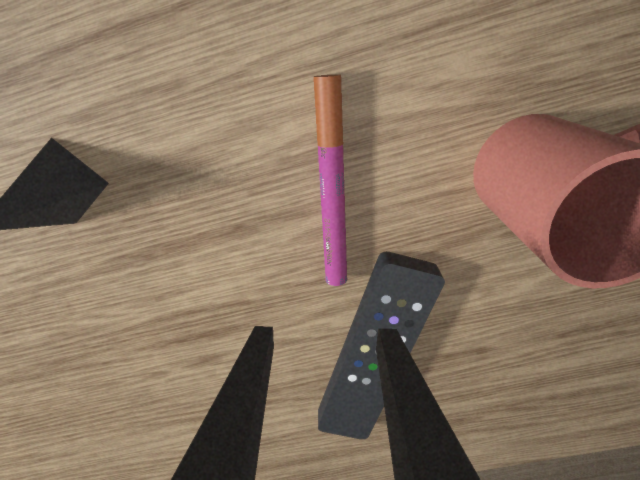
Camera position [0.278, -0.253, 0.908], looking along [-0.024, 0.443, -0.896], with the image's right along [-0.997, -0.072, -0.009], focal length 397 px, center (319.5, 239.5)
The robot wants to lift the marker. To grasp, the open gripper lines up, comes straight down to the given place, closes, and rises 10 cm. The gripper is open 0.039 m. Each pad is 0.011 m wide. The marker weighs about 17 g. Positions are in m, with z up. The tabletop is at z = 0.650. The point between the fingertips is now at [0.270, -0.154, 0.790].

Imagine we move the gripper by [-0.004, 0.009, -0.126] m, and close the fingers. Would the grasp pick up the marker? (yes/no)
no
